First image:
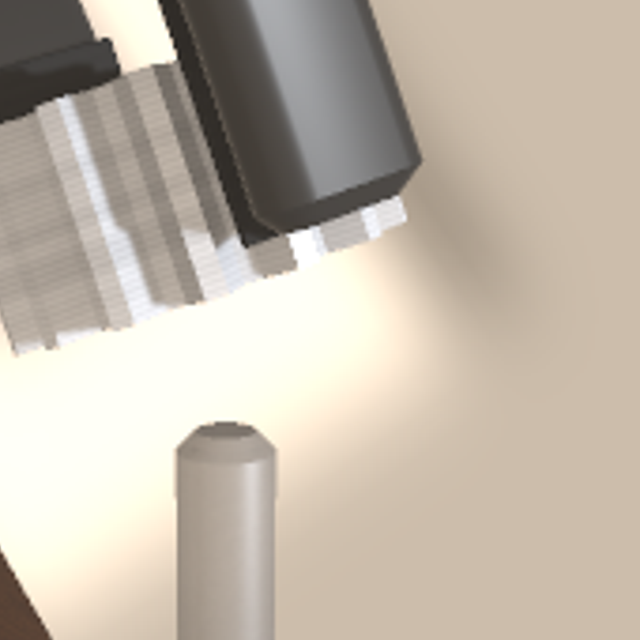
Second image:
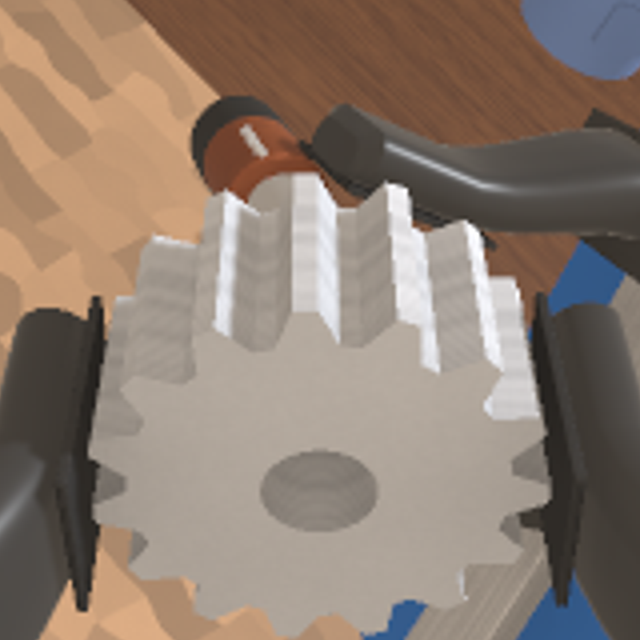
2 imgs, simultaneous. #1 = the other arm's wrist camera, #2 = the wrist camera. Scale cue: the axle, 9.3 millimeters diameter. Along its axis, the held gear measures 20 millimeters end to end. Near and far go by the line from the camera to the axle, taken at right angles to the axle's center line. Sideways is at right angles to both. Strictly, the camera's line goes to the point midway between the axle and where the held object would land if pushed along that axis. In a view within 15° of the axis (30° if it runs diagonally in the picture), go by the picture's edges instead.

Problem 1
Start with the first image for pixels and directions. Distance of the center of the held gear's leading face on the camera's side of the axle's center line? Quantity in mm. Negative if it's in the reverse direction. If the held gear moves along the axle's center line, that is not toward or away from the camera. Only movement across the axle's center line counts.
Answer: -6.4
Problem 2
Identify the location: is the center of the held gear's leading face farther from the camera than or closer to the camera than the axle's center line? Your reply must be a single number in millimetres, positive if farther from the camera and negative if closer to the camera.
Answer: 6.4
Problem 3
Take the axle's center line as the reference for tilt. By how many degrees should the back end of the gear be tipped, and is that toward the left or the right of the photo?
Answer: 19°, toward the right.
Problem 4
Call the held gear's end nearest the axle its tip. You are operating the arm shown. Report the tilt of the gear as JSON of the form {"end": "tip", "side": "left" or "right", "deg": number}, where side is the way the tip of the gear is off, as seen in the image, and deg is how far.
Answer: {"end": "tip", "side": "right", "deg": 19}
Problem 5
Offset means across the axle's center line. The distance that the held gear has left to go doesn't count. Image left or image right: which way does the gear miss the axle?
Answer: Image left
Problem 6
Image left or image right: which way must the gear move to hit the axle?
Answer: Image right
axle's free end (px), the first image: [225, 430]
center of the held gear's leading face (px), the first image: [208, 283]
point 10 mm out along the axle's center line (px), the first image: [225, 323]
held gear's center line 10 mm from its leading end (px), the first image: [174, 182]
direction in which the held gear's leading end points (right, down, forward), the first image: [0.32, 0.93, 0.16]
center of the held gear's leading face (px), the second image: [318, 347]
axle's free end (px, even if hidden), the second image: [347, 305]
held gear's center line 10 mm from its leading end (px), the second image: [318, 418]
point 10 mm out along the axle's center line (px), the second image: [374, 345]
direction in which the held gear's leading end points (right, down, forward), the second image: [-0.01, -0.44, 0.90]
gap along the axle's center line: 12.6 mm
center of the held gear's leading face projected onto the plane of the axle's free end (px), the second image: [287, 296]
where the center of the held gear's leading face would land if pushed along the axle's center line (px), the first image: [209, 411]
